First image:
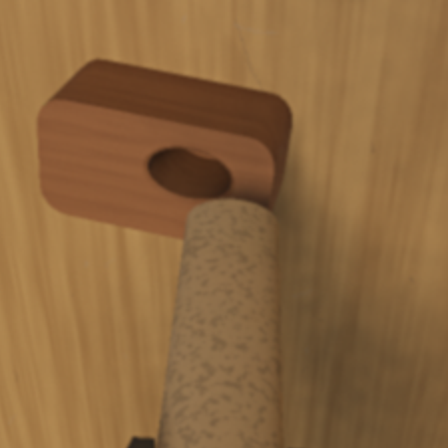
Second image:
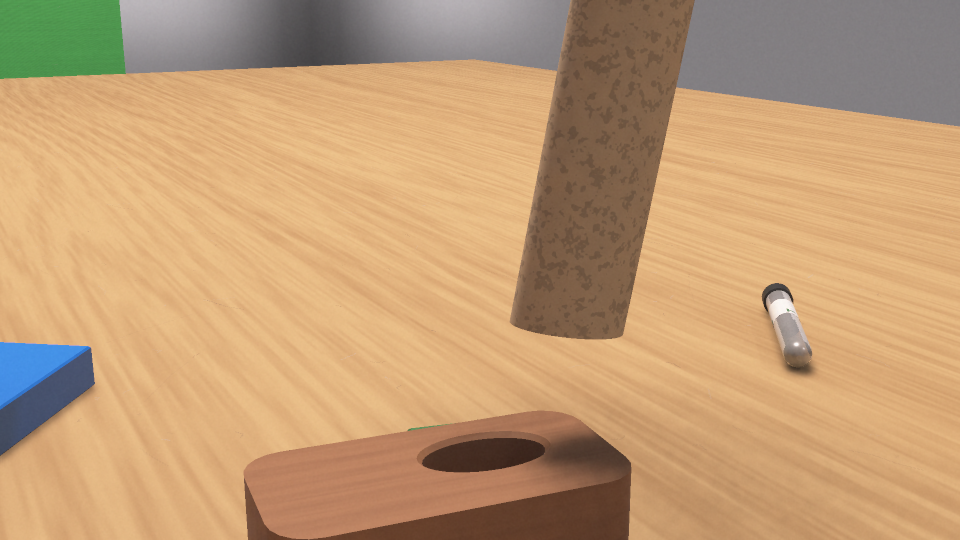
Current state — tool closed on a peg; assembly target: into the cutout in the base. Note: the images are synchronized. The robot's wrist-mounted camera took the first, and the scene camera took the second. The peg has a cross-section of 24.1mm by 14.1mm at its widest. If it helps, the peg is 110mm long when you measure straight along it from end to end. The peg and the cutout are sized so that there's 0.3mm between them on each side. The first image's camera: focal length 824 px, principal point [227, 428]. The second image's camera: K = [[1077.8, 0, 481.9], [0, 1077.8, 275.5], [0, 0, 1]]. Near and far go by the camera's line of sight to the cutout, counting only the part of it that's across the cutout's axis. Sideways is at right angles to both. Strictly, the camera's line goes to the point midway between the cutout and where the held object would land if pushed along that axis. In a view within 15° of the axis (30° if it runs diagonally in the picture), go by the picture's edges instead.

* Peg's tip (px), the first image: [232, 224]
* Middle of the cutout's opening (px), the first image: [188, 175]
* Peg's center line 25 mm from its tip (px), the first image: [229, 278]
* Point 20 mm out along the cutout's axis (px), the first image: [169, 208]
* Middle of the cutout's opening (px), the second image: [484, 450]
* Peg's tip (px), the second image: [567, 327]
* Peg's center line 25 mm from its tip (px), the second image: [592, 200]
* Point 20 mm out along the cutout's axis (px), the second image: [484, 352]
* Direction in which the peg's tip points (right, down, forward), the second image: [-0.18, 0.96, 0.21]
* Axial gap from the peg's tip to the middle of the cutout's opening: 22.5 mm
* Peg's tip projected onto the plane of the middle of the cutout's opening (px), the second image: [564, 435]
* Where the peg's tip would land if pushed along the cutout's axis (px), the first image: [249, 186]
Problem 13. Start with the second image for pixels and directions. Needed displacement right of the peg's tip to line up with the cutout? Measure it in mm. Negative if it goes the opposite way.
-15.6
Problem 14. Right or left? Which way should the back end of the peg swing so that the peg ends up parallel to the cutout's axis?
Left
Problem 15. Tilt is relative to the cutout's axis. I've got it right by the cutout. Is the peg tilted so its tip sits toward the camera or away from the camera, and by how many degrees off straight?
Tip toward the camera, 3°
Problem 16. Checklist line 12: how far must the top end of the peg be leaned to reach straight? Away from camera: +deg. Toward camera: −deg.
-3°
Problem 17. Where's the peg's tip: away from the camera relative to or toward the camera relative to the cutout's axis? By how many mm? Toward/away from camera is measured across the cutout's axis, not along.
7.9 mm away
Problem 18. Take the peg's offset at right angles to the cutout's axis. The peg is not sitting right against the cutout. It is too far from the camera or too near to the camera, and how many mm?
Too far from the camera, by 7.9 mm.
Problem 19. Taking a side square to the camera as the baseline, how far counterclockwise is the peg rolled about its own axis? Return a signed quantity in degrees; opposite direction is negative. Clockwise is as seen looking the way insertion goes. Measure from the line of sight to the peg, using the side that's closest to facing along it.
32
